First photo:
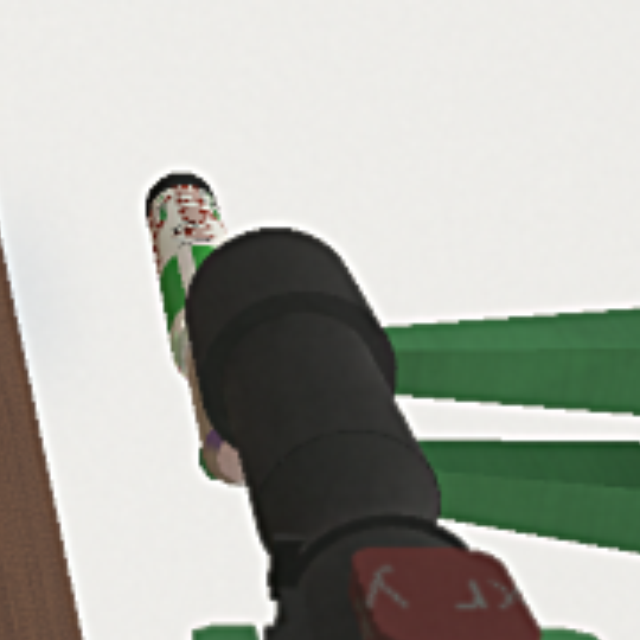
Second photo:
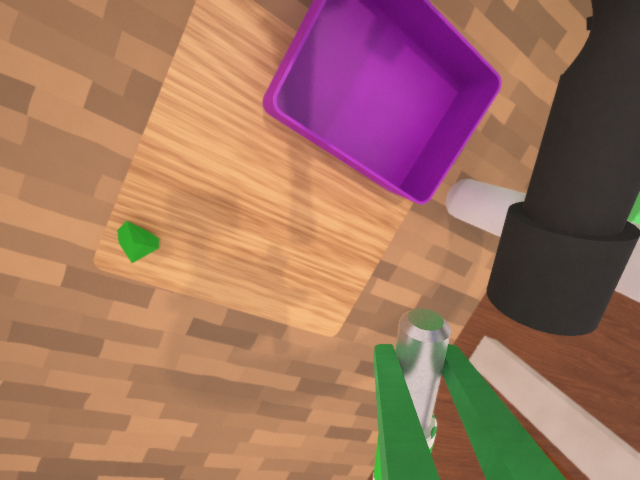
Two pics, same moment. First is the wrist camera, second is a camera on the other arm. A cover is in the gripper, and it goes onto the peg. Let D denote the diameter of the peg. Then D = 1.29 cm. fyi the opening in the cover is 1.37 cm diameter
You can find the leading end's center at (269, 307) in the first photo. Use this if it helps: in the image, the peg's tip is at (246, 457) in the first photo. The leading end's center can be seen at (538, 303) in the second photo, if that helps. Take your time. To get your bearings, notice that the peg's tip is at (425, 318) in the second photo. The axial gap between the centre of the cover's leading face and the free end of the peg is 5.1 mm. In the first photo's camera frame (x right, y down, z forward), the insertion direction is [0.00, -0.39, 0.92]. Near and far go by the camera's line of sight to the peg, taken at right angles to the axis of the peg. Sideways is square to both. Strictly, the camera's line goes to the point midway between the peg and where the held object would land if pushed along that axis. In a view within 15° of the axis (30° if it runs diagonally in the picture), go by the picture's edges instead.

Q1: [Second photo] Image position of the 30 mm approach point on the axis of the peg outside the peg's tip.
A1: (444, 208)
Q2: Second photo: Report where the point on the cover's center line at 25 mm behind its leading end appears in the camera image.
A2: (572, 208)
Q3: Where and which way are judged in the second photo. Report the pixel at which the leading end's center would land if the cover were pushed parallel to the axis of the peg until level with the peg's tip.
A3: (532, 320)
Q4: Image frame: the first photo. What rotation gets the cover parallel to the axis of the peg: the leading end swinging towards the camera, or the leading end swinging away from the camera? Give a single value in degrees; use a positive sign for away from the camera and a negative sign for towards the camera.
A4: -1
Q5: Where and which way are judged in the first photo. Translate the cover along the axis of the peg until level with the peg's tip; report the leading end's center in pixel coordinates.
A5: (264, 292)
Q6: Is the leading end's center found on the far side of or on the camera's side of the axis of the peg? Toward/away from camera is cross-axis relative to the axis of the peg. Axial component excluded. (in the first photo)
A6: camera's side
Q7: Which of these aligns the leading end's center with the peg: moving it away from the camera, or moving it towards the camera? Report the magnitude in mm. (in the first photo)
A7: 25.4 mm away
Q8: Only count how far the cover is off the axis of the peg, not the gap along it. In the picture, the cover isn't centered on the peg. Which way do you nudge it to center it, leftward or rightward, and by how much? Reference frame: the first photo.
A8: Leftward, 9.7 mm
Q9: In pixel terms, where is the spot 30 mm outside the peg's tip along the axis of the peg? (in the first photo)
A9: (278, 579)
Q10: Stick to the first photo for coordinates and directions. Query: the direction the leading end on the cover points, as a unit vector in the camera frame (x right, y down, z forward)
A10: [0.01, -0.38, 0.93]
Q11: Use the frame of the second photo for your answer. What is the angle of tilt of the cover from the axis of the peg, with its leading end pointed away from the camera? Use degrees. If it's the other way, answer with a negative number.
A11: -1
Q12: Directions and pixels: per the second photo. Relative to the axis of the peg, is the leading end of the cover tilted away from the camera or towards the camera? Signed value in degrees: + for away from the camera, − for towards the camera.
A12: -1
